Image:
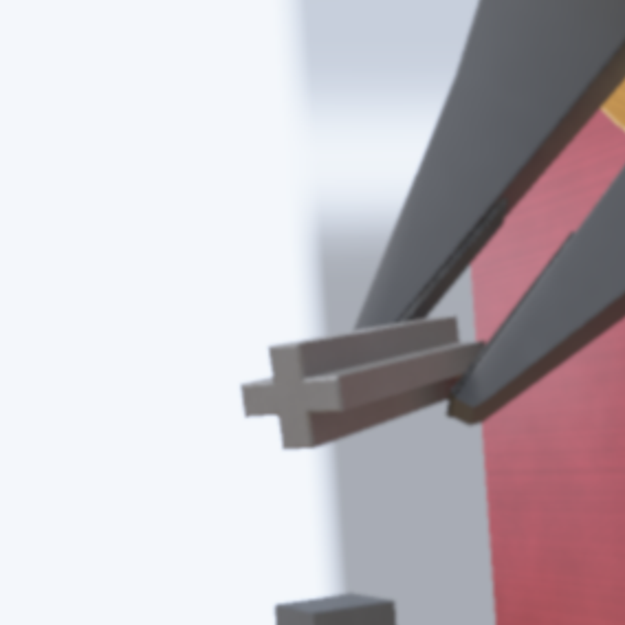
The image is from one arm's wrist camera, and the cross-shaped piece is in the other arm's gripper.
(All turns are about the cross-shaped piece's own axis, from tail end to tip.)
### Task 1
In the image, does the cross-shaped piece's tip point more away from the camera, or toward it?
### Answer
toward
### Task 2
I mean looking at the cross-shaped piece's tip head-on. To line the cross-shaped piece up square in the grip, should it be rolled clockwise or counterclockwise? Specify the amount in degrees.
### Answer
30° clockwise
